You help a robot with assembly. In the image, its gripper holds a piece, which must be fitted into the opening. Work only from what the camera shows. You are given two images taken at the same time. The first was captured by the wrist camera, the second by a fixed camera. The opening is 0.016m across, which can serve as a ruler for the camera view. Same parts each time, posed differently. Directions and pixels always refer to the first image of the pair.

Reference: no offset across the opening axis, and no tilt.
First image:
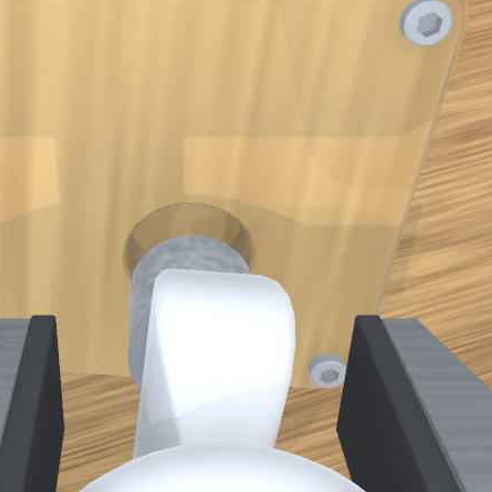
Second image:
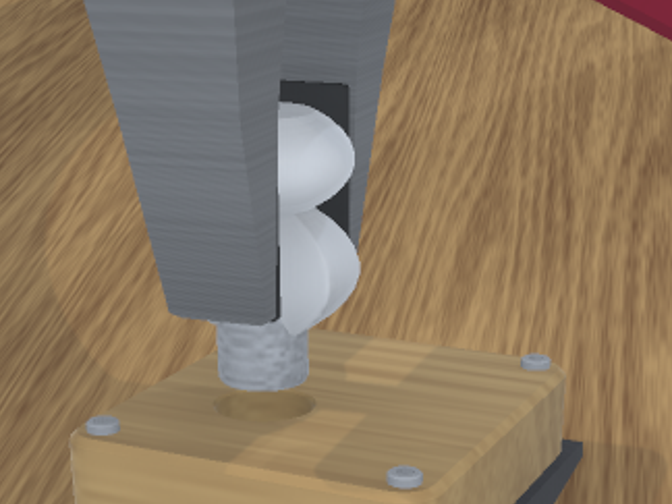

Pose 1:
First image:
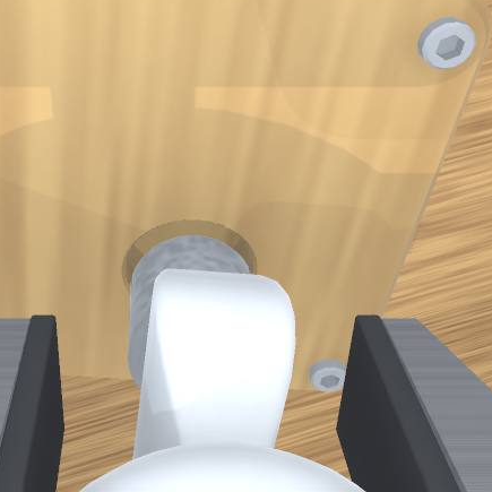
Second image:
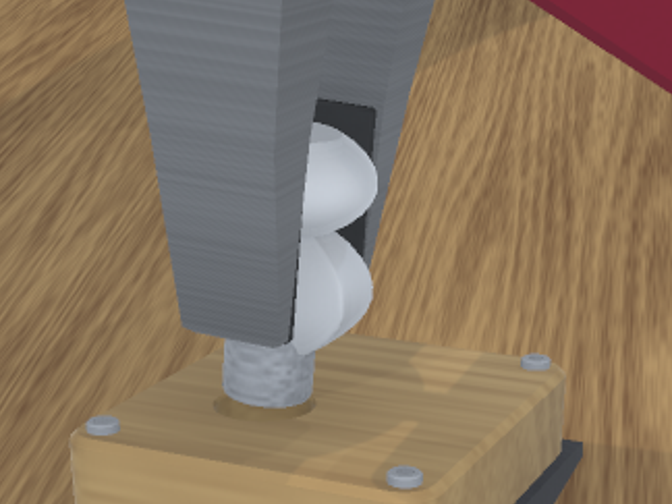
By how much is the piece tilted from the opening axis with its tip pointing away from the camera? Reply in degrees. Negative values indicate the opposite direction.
5
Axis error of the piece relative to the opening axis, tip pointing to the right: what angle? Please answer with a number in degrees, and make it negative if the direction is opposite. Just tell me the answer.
-1
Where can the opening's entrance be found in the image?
[189, 272]

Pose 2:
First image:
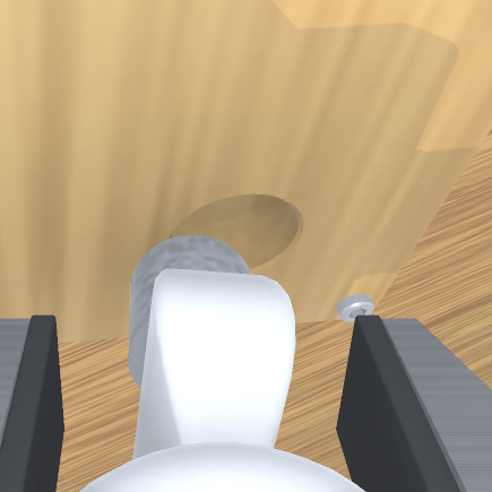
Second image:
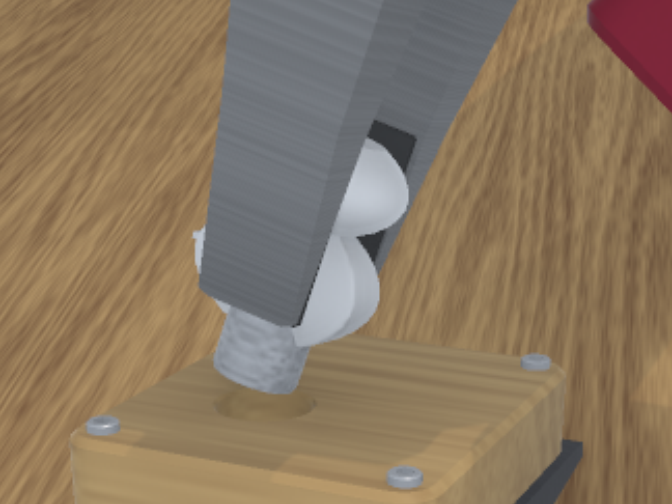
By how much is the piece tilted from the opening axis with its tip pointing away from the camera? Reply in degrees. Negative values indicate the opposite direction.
18
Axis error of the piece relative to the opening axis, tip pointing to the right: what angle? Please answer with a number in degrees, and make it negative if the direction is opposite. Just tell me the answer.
4
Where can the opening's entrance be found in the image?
[235, 239]

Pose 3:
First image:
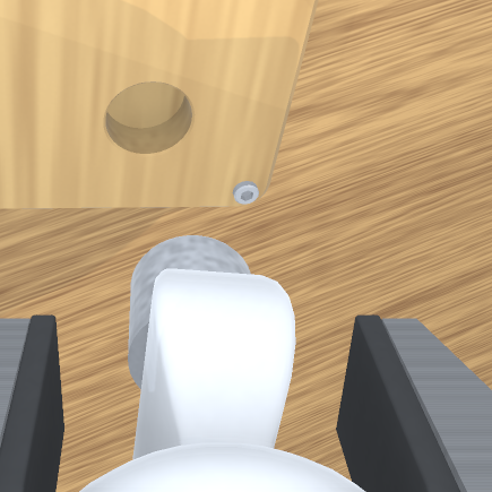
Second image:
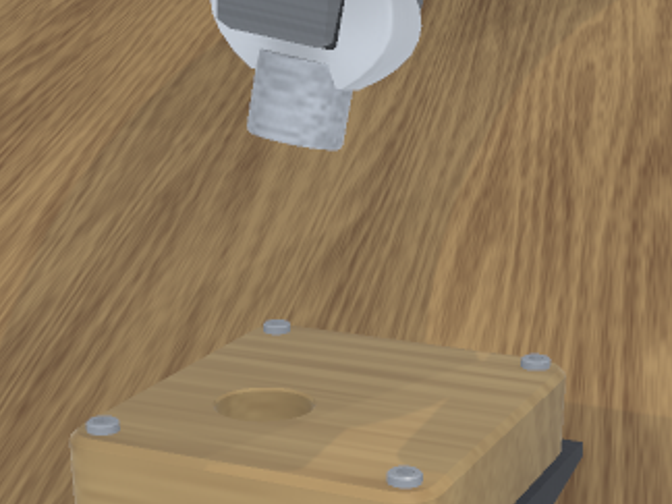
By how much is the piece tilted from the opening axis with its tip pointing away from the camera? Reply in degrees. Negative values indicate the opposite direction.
10
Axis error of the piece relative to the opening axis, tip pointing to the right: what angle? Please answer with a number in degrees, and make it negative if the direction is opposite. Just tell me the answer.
5
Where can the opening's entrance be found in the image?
[149, 120]

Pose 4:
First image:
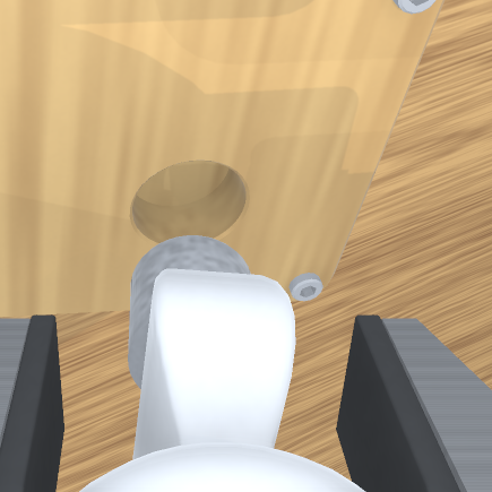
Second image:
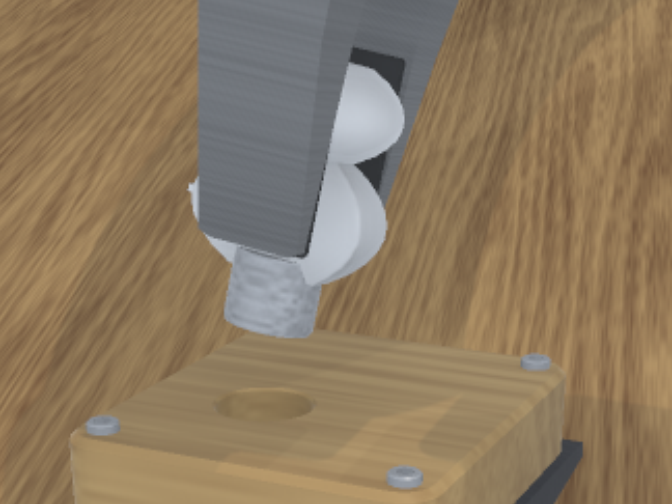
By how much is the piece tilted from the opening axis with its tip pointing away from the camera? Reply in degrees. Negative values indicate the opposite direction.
11
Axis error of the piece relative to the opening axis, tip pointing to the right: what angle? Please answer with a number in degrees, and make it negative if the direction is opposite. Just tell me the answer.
6
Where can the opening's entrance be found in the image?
[190, 207]

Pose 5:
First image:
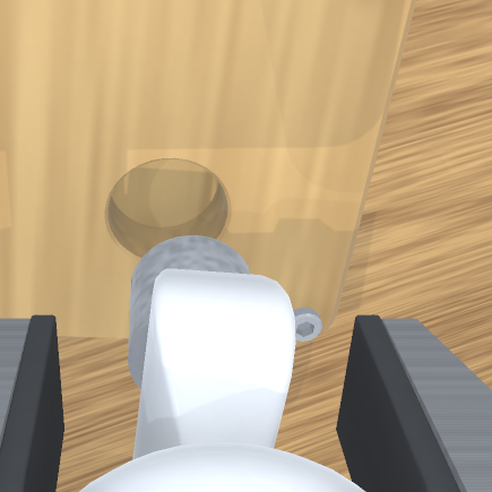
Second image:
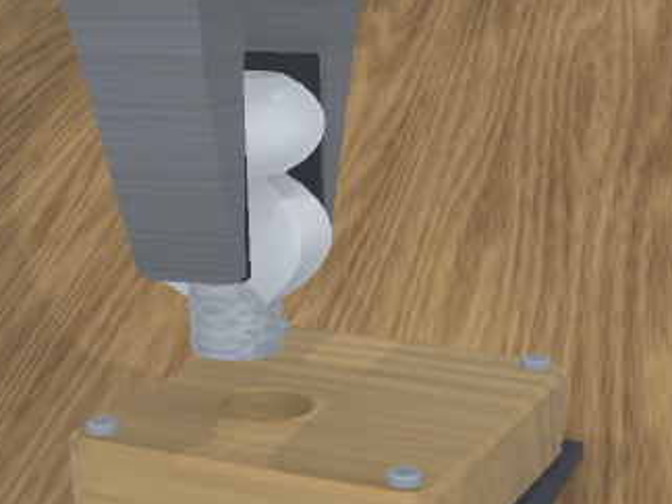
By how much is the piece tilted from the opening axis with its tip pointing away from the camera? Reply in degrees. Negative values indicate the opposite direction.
-1
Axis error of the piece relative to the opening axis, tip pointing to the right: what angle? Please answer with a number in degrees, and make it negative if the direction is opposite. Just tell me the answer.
3
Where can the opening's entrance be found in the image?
[168, 214]
